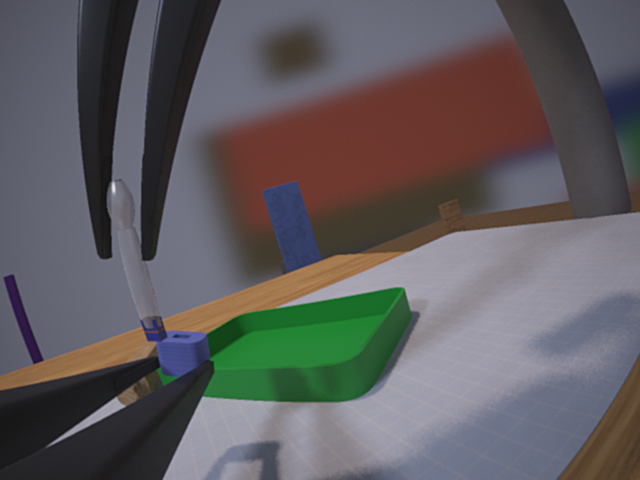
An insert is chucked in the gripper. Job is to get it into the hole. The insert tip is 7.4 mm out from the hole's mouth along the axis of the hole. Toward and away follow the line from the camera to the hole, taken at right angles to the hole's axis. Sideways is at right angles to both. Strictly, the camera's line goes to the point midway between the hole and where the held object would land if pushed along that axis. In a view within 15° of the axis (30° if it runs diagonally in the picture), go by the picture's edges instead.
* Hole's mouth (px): (181, 336)
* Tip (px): (157, 339)
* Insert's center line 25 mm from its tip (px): (136, 271)
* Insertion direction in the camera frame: [0.04, 0.99, 0.10]
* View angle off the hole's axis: 70.5°
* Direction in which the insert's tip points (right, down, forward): [0.21, 0.97, 0.14]
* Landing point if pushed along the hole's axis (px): (160, 358)
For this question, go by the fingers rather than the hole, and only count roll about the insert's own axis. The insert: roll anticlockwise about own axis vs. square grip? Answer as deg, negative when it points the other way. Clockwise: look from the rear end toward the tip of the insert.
-22.6
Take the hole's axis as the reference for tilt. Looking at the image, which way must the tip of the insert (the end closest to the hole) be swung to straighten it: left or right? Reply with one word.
left
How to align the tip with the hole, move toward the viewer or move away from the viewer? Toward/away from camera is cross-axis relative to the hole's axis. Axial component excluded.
Away
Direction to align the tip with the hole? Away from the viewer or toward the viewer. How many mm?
21 mm away
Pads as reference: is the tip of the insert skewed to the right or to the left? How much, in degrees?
13.5° right
